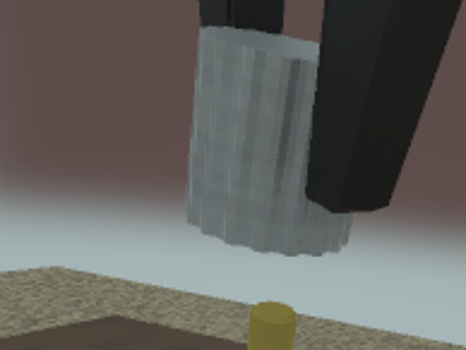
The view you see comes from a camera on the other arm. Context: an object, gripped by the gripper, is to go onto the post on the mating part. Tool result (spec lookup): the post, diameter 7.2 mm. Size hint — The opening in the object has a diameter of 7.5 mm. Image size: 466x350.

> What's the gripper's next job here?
Tilt the object's tail end 3° left, pivoting on its leading end. Move the object 2.2 mm right and 0.8 mm closer to the camera. Then slide it straight on.
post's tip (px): (274, 309)
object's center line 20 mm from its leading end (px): (290, 65)
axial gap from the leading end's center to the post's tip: 11.7 mm
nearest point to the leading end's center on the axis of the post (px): (282, 230)
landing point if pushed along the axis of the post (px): (259, 305)
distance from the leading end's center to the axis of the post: 2.4 mm
